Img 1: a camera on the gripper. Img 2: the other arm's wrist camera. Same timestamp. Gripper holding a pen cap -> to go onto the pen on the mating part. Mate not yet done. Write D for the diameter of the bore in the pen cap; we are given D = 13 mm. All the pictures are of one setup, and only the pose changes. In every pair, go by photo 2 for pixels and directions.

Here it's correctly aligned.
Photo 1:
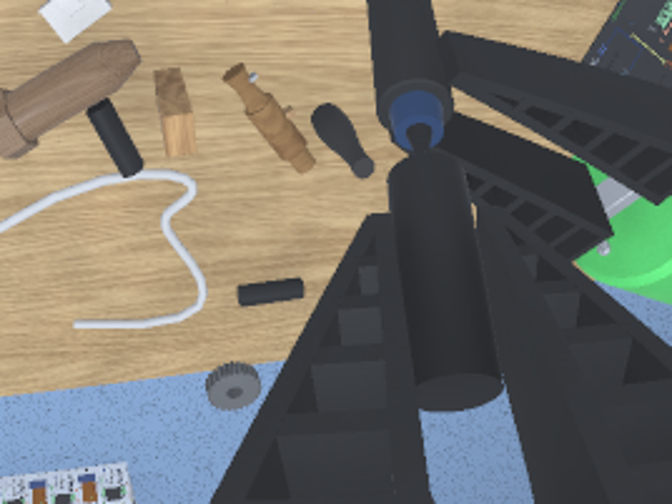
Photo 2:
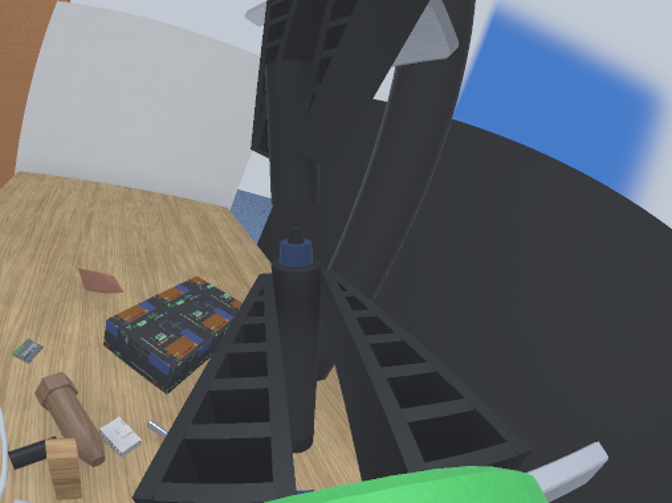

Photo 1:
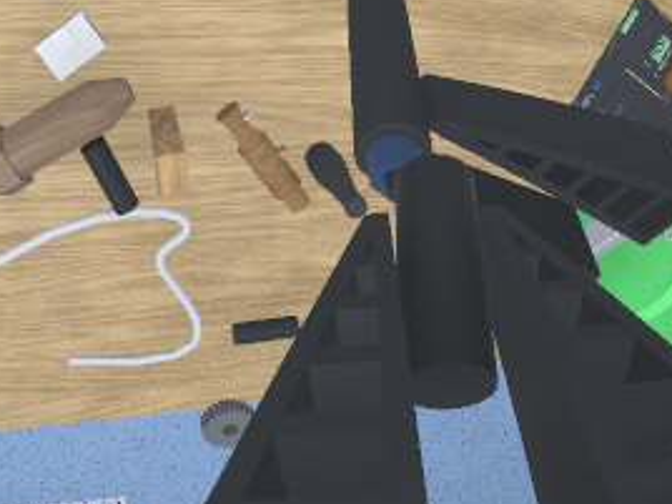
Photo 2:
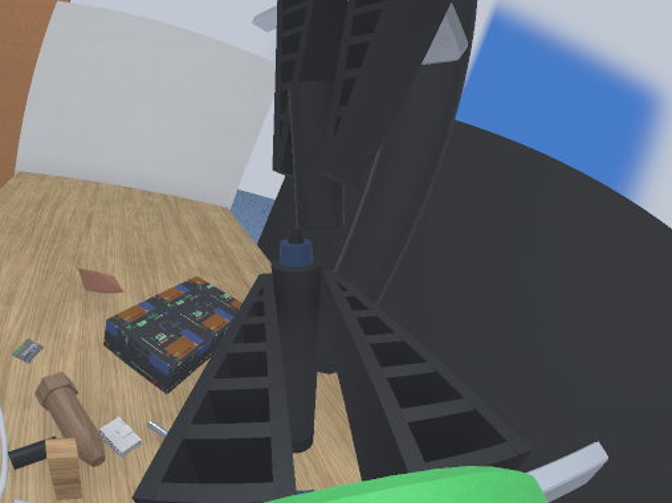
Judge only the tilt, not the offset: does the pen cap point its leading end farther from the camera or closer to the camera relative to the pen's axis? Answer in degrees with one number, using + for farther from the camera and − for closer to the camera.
-3
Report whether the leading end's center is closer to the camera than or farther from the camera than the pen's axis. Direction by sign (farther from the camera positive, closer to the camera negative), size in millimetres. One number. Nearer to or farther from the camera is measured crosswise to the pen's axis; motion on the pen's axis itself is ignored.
-2
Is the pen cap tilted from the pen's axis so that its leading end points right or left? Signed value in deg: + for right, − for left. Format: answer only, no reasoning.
2

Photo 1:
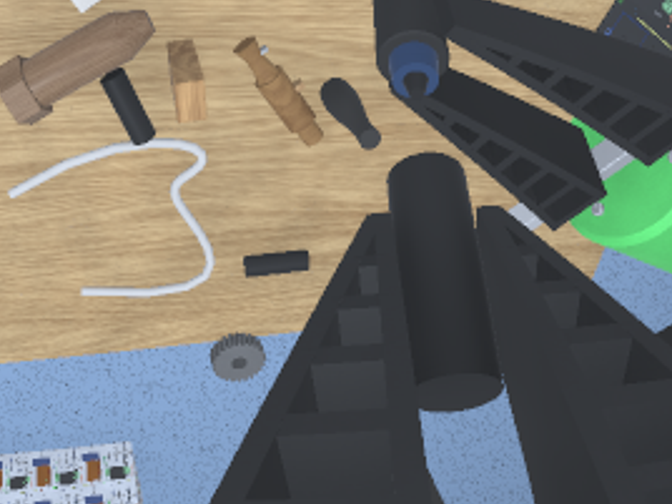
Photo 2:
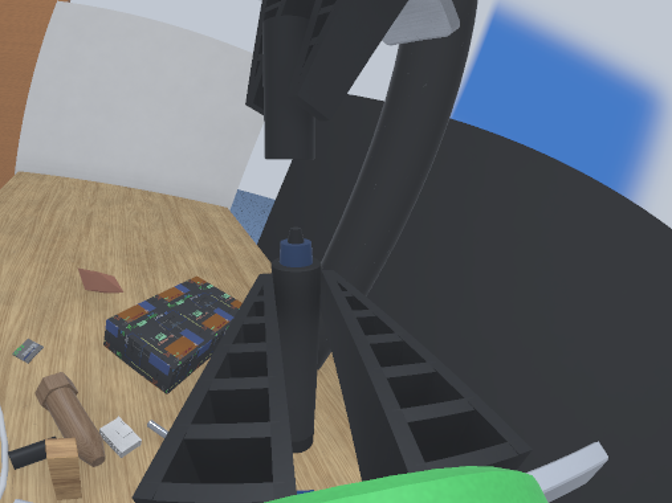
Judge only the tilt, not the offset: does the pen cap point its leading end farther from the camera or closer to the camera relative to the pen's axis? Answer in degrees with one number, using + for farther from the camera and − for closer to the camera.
1
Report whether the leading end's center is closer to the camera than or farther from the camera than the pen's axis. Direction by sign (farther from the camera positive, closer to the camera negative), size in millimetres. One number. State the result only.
-1
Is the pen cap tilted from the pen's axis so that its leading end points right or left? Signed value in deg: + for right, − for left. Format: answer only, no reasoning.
-2

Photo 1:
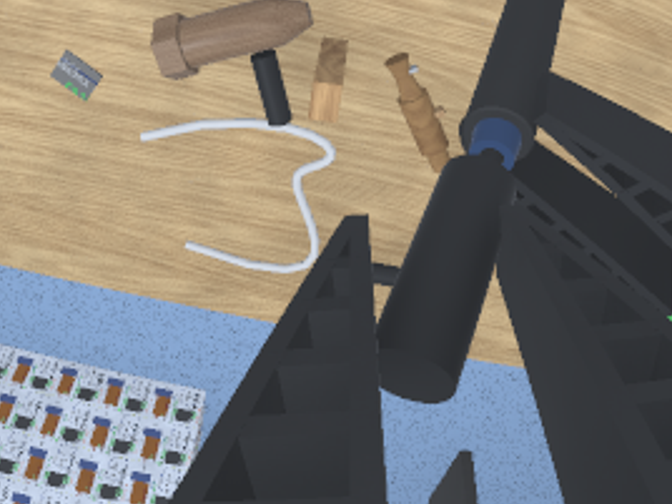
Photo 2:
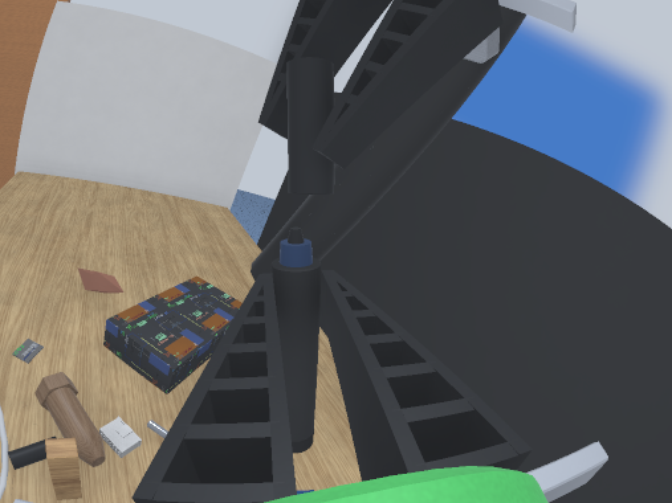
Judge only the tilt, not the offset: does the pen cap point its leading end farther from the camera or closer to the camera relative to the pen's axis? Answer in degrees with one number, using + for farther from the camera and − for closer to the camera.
-3
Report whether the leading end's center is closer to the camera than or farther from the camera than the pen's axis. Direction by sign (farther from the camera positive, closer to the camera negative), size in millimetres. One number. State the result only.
6
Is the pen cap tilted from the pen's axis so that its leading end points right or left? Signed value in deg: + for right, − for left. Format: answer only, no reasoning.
-1

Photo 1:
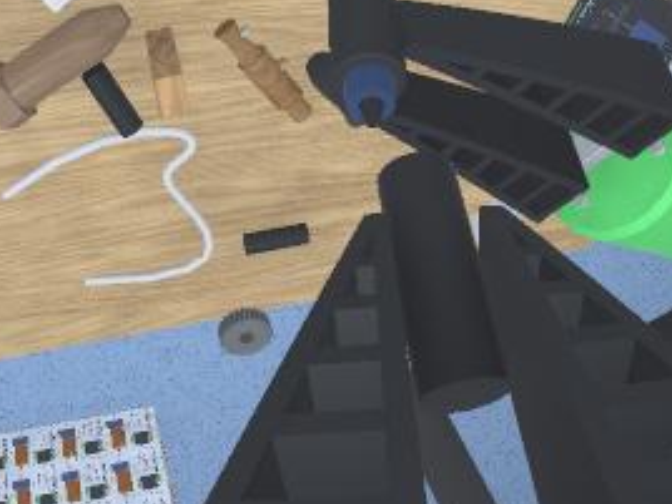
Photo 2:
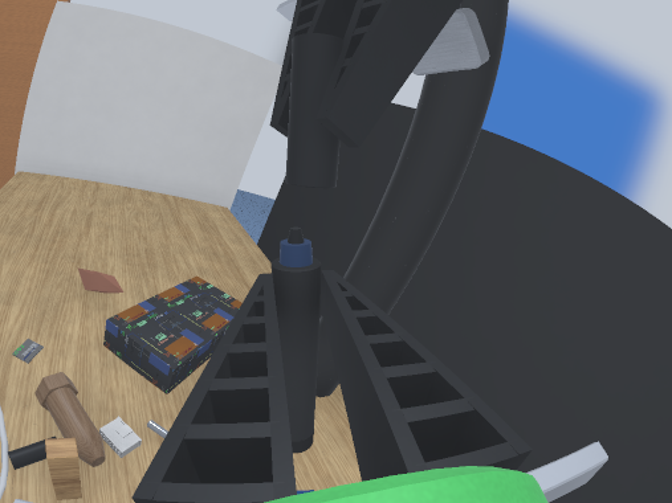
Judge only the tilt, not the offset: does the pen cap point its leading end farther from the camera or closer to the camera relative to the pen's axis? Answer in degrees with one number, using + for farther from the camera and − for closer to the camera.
1
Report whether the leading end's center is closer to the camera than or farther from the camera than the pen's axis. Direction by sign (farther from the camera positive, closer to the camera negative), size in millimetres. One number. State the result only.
-6
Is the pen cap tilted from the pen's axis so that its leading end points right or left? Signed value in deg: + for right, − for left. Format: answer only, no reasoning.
-5
